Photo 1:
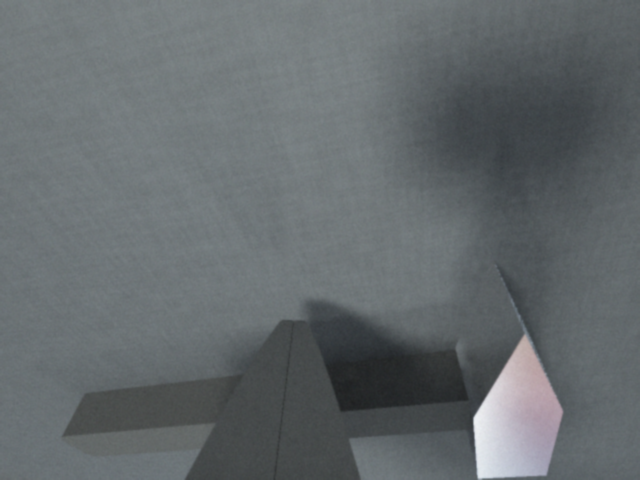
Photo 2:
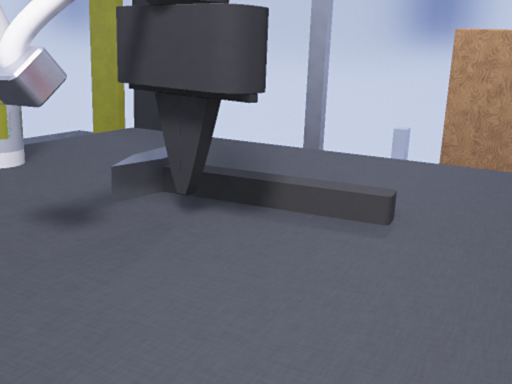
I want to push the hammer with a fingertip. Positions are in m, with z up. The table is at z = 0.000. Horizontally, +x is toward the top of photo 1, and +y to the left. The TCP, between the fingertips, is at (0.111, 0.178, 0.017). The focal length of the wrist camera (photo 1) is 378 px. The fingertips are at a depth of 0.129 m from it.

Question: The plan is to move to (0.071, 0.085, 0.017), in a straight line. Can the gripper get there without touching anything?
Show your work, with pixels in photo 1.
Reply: Path of the gripper's tip: (294, 327) to (528, 394)
Height above the table: 0.017 m to 0.017 m
After 0.061 m, a finger hits the hammer at (485, 399).
Answer: No.
